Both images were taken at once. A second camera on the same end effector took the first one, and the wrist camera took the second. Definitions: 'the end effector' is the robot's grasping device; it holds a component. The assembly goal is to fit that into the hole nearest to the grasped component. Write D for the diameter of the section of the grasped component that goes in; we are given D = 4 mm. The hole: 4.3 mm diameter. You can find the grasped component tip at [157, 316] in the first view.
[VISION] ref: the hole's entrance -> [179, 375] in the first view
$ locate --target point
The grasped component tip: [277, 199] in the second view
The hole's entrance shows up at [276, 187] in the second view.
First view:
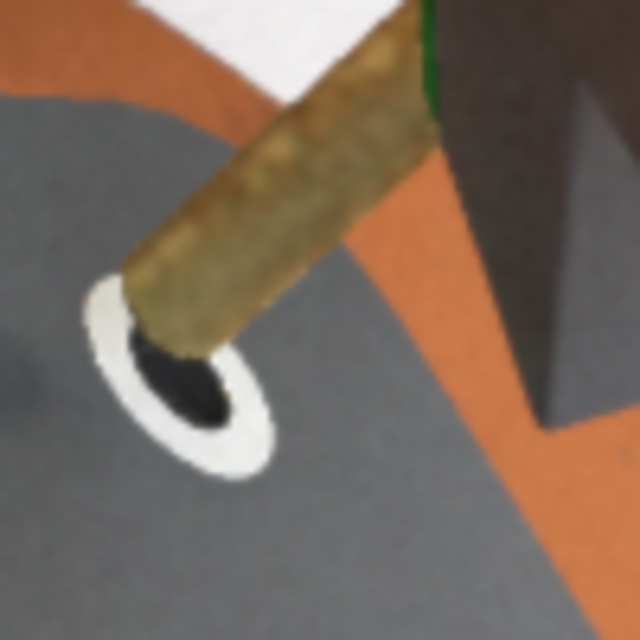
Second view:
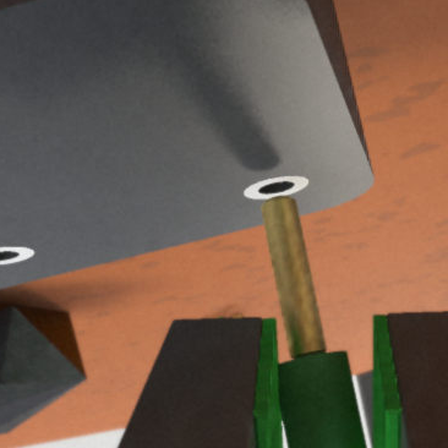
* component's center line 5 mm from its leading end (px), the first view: [267, 215]
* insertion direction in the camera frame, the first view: [-0.68, 0.66, 0.33]
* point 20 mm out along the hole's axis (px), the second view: [310, 357]
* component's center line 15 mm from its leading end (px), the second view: [304, 331]
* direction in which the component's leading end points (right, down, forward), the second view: [-0.20, -0.95, 0.23]
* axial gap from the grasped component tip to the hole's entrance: 2 mm
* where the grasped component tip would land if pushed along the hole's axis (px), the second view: [273, 178]
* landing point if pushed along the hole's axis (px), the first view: [103, 366]

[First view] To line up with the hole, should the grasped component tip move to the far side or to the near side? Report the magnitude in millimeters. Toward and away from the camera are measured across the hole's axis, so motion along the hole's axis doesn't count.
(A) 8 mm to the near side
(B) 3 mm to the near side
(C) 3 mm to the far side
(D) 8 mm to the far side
C

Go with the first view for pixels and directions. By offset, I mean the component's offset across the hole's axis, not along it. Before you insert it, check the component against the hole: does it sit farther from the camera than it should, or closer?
Closer

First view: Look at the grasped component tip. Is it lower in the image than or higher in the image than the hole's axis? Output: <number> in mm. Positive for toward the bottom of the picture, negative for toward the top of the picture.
-2

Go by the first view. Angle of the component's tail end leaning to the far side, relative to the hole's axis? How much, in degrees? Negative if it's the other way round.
0

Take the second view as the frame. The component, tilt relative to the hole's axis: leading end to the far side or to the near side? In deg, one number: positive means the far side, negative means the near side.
0
